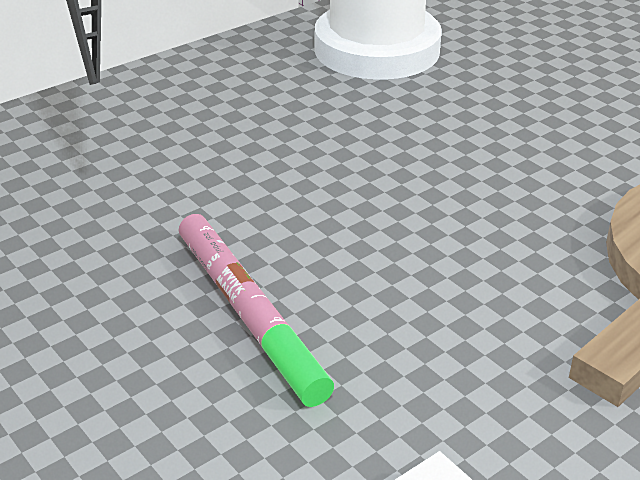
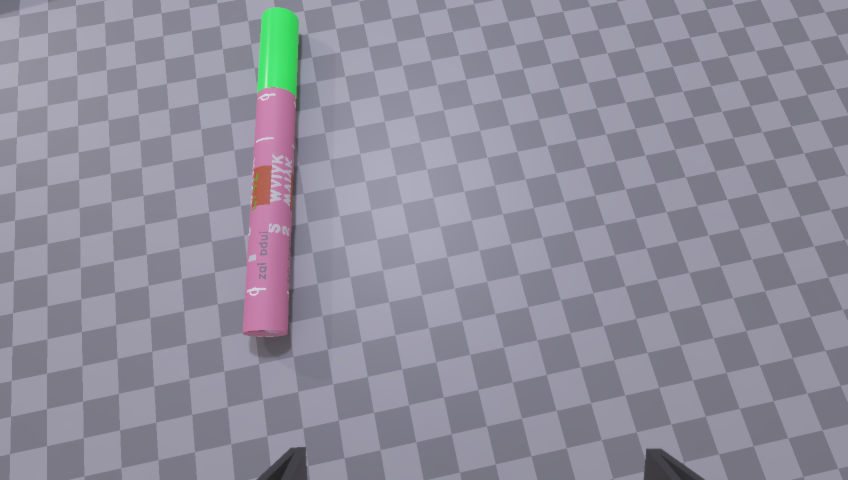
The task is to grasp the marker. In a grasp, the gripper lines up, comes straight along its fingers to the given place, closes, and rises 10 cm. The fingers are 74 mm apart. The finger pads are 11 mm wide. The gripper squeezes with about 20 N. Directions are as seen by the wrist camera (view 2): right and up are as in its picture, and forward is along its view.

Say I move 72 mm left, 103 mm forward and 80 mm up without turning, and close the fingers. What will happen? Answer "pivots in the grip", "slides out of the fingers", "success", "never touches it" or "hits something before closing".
success

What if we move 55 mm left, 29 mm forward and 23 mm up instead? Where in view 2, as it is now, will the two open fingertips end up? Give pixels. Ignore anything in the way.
(125, 342) and (397, 343)

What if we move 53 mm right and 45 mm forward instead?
(513, 407) and (760, 408)

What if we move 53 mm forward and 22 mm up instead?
(342, 332) and (577, 332)

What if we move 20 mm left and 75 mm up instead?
(214, 130) and (551, 130)

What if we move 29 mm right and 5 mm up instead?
(439, 448) and (777, 449)

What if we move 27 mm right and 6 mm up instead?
(430, 445) and (768, 446)
